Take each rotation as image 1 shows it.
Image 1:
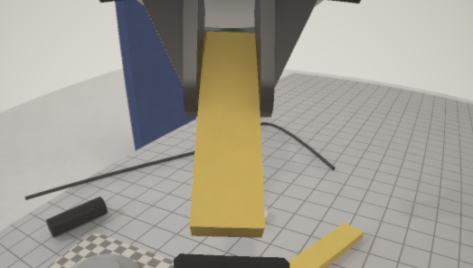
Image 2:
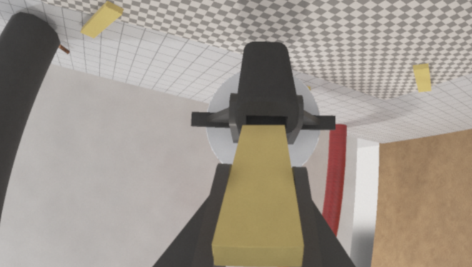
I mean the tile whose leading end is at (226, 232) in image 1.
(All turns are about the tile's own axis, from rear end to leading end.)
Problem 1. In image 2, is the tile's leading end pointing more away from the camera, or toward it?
Away
